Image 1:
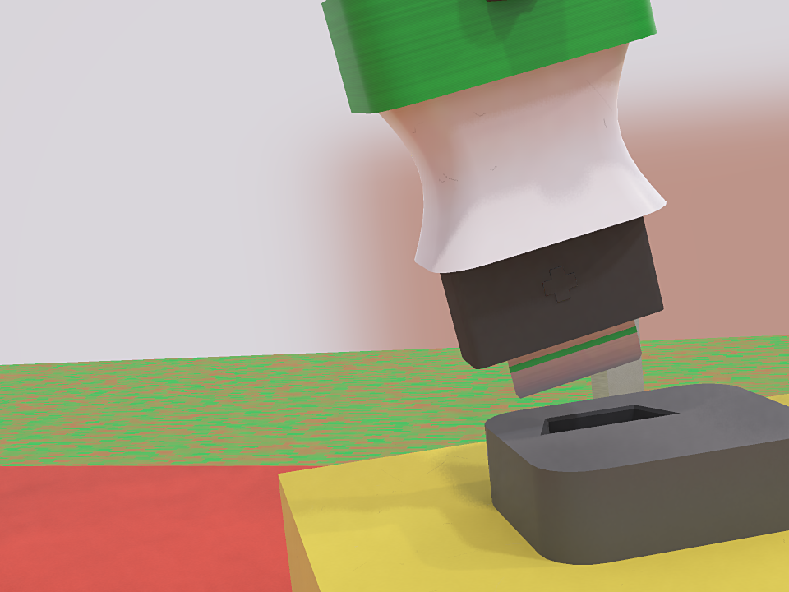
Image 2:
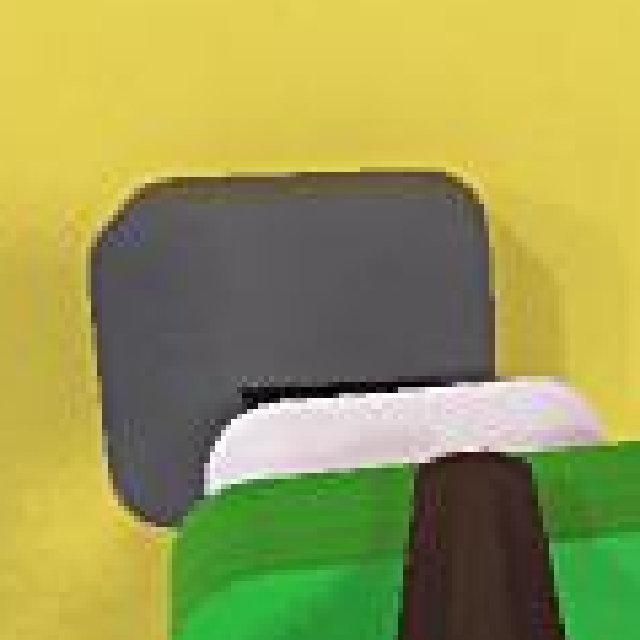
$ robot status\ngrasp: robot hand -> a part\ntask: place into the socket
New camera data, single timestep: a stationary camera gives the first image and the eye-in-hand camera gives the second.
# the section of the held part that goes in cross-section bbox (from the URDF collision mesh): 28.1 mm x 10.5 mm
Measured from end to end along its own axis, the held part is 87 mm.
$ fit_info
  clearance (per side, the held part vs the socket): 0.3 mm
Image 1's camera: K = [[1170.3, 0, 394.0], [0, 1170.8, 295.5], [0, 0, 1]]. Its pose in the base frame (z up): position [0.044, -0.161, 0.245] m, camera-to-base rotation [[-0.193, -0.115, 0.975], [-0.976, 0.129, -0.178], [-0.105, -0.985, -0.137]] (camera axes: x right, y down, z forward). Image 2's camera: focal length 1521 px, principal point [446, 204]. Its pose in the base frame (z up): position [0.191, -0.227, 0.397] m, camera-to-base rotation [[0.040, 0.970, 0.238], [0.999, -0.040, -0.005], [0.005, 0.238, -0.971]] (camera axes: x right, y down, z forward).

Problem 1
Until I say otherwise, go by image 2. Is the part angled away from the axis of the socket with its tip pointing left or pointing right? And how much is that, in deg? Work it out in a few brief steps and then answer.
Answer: Tip at [379, 432]
20 mm back along its center line: [399, 483]
If it were straight, that would be at [373, 491]
The difference has a component of 24.2 px right
At about 7.58 px/mm, that's 24.2 / 7.58 = 3.2 mm
Its rear end leans asin(3.2 / 20) = 9° that way, so its tip points left
Answer: 9 degrees left
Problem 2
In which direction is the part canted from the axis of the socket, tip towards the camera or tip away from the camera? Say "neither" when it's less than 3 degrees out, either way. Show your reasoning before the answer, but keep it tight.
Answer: Tip at [379, 432]
20 mm back along its center line: [399, 483]
If it were straight, that would be at [373, 491]
The difference has a component of 10.3 px towards the camera
At about 7.03 px/mm, that's 10.3 / 7.03 = 1.5 mm
Its rear end leans asin(1.5 / 20) = 4° that way, so its tip points away from the camera
Answer: away
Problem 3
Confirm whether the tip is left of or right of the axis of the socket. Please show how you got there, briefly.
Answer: Tip at [379, 432], socket at [341, 421]
Gap along the axis ≈ 11.1 mm
Pushed straight in, it lands at [382, 404]
Its miss has a component of 38.1 px right
Scale that way ≈ 6.59 px/mm
Offset = 38.1 / 6.59 = 5.8 mm
Answer: right
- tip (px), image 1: [572, 373]
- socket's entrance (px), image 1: [600, 417]
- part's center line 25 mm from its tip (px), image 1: [544, 260]
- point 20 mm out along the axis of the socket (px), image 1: [592, 326]
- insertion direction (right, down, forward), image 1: [0.10, 0.99, 0.14]
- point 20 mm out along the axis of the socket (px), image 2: [332, 475]
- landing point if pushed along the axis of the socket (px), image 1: [576, 424]
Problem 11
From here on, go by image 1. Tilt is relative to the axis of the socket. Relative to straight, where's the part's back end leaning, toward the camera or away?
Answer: It's leaning toward the camera.
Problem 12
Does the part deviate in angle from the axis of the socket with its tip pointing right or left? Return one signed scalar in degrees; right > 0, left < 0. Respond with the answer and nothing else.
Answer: 8
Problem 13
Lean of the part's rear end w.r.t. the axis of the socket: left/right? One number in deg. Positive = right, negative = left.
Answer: -8
